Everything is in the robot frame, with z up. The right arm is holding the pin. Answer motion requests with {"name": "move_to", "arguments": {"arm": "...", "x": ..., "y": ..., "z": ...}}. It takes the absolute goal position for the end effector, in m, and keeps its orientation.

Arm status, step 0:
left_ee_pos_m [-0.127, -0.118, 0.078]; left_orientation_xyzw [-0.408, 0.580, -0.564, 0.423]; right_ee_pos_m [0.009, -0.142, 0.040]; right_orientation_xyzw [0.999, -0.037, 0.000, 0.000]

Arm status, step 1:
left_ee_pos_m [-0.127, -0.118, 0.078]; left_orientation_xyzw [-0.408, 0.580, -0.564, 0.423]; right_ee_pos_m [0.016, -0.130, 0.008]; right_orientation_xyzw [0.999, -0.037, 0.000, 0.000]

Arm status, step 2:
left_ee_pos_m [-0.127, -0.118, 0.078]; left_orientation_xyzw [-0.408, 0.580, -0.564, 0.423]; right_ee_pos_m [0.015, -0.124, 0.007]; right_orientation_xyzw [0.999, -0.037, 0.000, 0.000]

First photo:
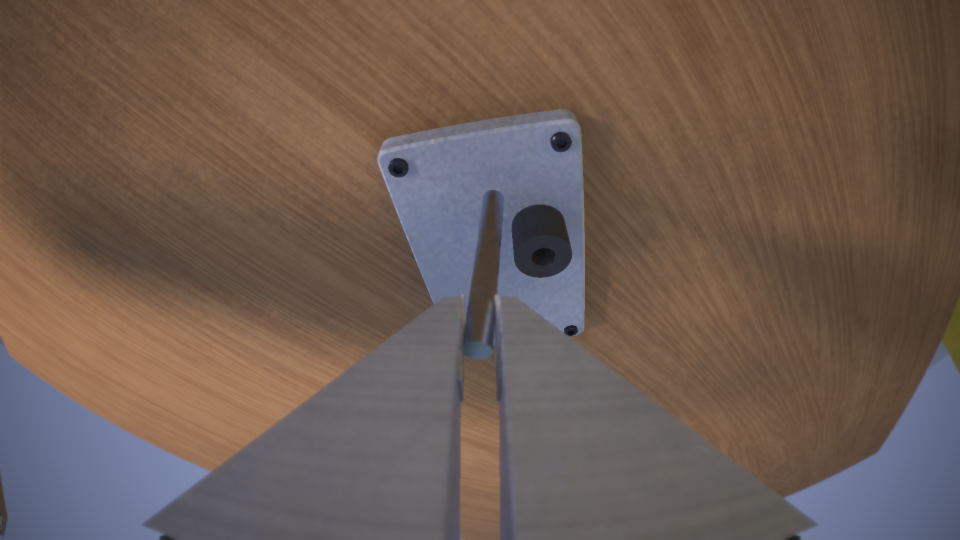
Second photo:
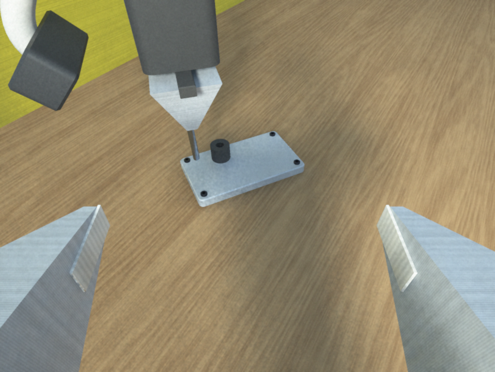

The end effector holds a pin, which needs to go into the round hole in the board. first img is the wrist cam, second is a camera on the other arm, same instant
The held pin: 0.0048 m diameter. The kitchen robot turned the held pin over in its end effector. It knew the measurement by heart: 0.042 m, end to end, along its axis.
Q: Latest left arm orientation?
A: [-0.408, 0.580, -0.564, 0.423]
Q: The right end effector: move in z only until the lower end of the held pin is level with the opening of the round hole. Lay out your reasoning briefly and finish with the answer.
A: Now at [0.015, -0.124, 0.007]
Move by [0.000, 0.000, -0.002]
x: 0.015 + 0.000 = 0.015
y: -0.124 + 0.000 = -0.124
z: 0.007 - 0.002 = 0.005
Answer: {"name": "move_to", "arguments": {"arm": "right", "x": 0.015, "y": -0.124, "z": 0.005}}
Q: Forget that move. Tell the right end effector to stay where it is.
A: {"name": "move_to", "arguments": {"arm": "right", "x": 0.015, "y": -0.124, "z": 0.007}}
